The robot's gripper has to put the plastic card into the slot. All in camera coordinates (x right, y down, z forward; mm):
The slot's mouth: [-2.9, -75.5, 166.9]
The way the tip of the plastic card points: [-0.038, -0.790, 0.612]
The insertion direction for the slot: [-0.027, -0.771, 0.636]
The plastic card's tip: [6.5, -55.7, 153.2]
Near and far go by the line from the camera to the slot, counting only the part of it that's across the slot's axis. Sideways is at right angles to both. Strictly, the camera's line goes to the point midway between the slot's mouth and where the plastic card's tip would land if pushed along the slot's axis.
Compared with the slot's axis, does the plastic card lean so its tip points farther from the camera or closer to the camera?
closer
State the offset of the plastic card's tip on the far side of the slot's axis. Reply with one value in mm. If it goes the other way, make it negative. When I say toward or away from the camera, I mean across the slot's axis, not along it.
2.7
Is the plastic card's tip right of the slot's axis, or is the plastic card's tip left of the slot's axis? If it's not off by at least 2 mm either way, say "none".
right
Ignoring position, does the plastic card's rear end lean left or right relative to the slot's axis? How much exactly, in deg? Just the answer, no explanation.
0.5° right
